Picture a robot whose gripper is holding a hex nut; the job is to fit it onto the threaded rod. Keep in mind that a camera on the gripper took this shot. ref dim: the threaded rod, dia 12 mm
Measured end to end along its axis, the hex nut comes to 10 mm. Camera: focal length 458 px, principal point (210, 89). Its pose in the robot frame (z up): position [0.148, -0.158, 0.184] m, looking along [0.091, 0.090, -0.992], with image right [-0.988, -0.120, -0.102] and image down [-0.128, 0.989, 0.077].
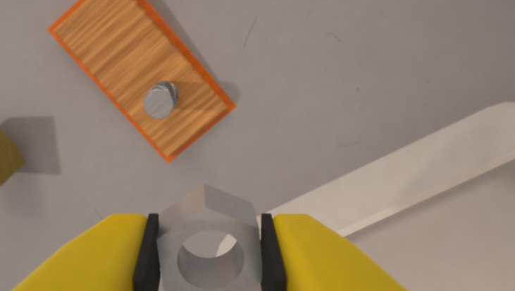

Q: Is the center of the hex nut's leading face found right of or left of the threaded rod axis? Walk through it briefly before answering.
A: Leading end at (208, 231), threaded rod at (158, 104)
Gap along the axis ≈ 79.4 mm
Pushed straight on, it lands at (213, 131)
Its miss has a component of 55.3 px right
Scale that way ≈ 2.63 px/mm
Offset = 55.3 / 2.63 = 21.0 mm
So: right
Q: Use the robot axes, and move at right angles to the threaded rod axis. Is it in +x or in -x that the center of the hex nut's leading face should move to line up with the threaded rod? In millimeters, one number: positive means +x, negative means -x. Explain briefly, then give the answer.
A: Move right ≈ -21.0 mm, along [-0.99, -0.12, -0.08]
Move down in the image ≈ -10.6 mm, along [-0.11, 0.99, -0.09]
x: -21.0 × -0.99 + -10.6 × -0.11 = 22.0 mm
So: 22.0
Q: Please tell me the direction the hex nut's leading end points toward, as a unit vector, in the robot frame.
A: [0.15, -0.15, -0.98]
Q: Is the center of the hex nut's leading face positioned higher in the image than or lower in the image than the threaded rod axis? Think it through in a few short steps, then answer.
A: Leading end at (208, 231), threaded rod at (158, 104)
Gap along the axis ≈ 79.4 mm
Pushed straight on, it lands at (213, 131)
Its miss has a component of 27.4 px down in the image
Scale that way ≈ 2.57 px/mm
Offset = 27.4 / 2.57 = 10.7 mm
So: lower
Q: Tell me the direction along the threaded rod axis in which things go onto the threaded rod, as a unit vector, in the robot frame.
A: [0.09, -0.08, -0.99]
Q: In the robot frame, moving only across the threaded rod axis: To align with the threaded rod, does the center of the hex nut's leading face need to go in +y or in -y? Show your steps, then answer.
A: Move right ≈ -21.0 mm, along [-0.99, -0.12, -0.08]
Move down in the image ≈ -10.6 mm, along [-0.11, 0.99, -0.09]
y: -21.0 × -0.12 + -10.6 × 0.99 = -8.0 mm
So: -y
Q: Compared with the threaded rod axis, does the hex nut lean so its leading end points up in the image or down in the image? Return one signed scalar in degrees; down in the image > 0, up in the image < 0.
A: -4
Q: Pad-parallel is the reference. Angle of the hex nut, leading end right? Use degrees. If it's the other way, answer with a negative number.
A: -2
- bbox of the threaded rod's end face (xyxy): [143, 89, 173, 119]
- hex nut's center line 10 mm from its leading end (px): (210, 259)
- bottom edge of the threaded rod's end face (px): (158, 119)
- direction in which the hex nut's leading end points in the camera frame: [-0.04, -0.24, 0.97]
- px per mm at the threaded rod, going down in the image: 2.6
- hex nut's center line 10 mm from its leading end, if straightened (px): (207, 256)
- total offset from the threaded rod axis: 23.6 mm
